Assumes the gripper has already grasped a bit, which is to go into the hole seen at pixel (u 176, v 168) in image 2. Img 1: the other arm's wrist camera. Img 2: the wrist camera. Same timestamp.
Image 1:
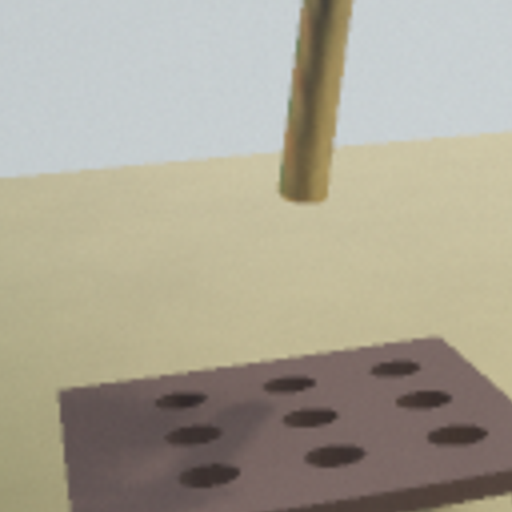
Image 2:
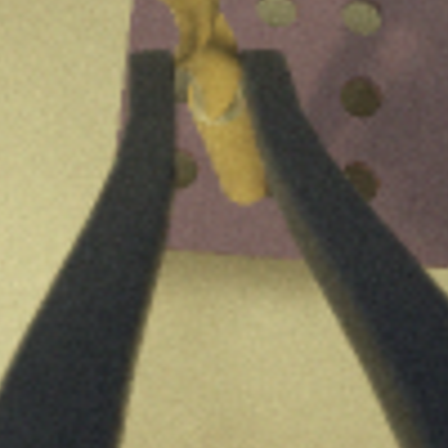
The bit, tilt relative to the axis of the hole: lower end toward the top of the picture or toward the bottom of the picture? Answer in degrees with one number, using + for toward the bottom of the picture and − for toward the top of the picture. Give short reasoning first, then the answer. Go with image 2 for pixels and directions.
Lower end at (246, 181)
50 mm back along its center line: (210, 72)
If it were straight, that would be at (284, 92)
The difference has a component of 23.7 px toward the top of the picture
At about 7.18 px/mm, that's 23.7 / 7.18 = 3.3 mm
Its back end leans asin(3.3 / 50) = 4° that way, so its lower end points toward the bottom of the picture
Final answer: 4
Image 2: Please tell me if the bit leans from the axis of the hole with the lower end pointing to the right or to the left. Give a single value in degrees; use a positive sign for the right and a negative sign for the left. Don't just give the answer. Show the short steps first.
Lower end at (246, 181)
50 mm back along its center line: (210, 72)
If it were straight, that would be at (284, 92)
The difference has a component of 72.2 px to the left
At about 7.56 px/mm, that's 72.2 / 7.56 = 9.6 mm
Its back end leans asin(9.6 / 50) = 11° that way, so its lower end points to the right
Final answer: 11
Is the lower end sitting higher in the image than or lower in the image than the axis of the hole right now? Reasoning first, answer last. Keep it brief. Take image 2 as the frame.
Lower end at (246, 181), hole at (176, 168)
Gap along the axis ≈ 29.4 mm
Pushed straight in, it lands at (231, 215)
Its miss has a component of 47.7 px toward the bottom of the picture
Scale that way ≈ 4.8 px/mm
Offset = 47.7 / 4.8 = 9.9 mm
Final answer: lower
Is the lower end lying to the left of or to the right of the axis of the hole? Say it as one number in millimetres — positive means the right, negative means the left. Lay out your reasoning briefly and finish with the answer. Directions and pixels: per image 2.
Lower end at (246, 181), hole at (176, 168)
Gap along the axis ≈ 29.4 mm
Pushed straight in, it lands at (231, 215)
Its miss has a component of 54.6 px to the right
Scale that way ≈ 4.97 px/mm
Offset = 54.6 / 4.97 = 11.0 mm
Final answer: 11.0
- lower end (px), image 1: (301, 199)
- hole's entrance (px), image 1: (395, 369)
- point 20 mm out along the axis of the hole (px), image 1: (385, 255)
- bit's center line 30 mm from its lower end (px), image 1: (324, 24)
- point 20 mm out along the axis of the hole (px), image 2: (180, 142)
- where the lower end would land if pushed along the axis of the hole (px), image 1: (317, 365)
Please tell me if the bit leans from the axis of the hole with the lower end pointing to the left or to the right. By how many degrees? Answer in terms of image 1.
left, 12 degrees
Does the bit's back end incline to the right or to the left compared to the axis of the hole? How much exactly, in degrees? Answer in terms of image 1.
right, 12 degrees
